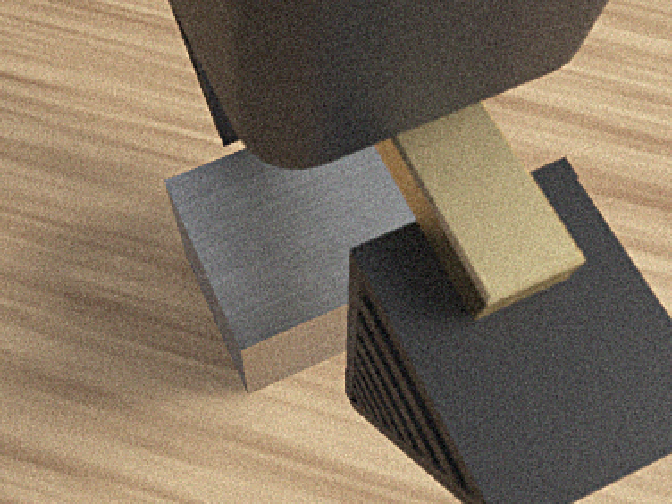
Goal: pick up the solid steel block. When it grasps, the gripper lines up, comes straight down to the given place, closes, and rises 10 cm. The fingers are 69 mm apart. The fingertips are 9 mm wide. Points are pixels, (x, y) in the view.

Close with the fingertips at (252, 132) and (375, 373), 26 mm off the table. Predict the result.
It's held firmly, and lifts cleanly.
